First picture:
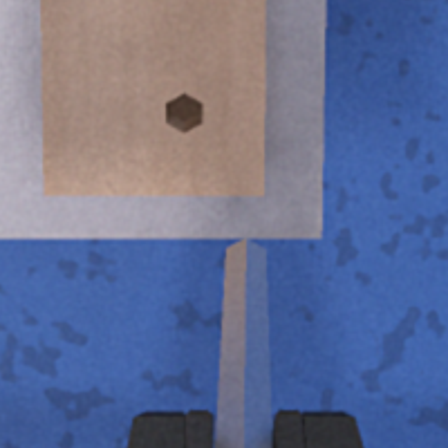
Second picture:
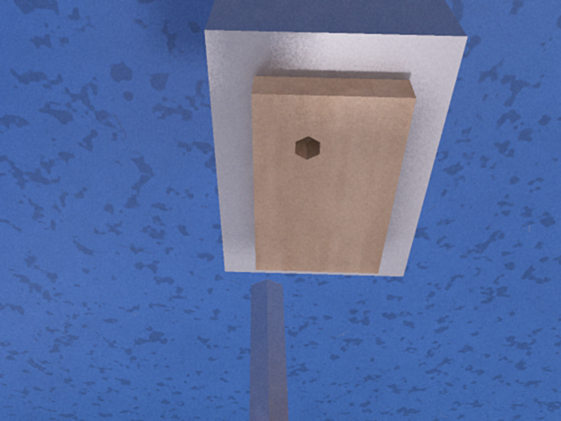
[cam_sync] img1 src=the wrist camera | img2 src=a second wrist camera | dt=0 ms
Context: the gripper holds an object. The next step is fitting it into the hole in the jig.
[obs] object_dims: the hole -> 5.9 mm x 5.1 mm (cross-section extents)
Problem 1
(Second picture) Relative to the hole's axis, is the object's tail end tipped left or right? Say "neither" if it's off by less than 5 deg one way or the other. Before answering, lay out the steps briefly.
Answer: Tip at (266, 288)
10 mm back along its center line: (267, 353)
If it were straight, that would be at (263, 352)
The difference has a component of 4.4 px right
At about 8.08 px/mm, that's 4.4 / 8.08 = 0.5 mm
Its tail end leans asin(0.5 / 10) = 3° that way, so its tip points left
Answer: neither

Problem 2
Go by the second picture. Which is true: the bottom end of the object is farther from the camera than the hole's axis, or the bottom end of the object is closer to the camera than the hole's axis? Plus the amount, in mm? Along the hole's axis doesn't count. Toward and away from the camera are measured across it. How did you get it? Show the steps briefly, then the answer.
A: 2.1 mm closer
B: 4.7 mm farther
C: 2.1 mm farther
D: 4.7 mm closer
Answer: The second picture: tip at (266, 288), hole at (307, 148)
The first picture: tip at (246, 259), hole at (184, 113)
Let g be the gap along the axis, d the offset away from the second picture's camera, and s the offset to the right in the second picture
s ≈ -6.4 mm
In the second picture it looks 19.1 mm out along the axis: 0.57 g + 0.82 d + 0.04 s = 19.1
In the first picture it looks 15.8 mm out along the axis: 0.28 g - 0.96 d + 0.01 s = 15.8
Solving: g = 40.7 mm, d = -4.7 mm
Answer: D

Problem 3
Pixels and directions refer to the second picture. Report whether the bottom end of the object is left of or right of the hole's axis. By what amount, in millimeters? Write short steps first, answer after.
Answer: Tip at (266, 288), hole at (307, 148)
Gap along the axis ≈ 40.7 mm
Pushed straight in, it lands at (275, 128)
Its miss has a component of 32.0 px left
Scale that way ≈ 4.97 px/mm
Offset = 32.0 / 4.97 = 6.4 mm
Answer: 6.4 mm left

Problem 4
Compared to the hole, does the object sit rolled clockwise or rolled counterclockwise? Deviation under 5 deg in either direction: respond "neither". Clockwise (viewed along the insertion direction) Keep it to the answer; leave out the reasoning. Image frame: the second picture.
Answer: neither

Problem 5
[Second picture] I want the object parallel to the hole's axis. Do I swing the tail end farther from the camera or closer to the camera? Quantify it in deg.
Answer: 2 deg closer
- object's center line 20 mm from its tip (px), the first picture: (245, 335)
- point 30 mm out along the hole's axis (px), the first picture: (185, 186)
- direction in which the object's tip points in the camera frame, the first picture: [0.06, -0.10, 0.99]
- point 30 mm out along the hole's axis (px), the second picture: (310, 255)
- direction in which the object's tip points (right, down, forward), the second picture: [-0.03, -0.69, 0.72]
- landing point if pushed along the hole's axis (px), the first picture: (231, 144)
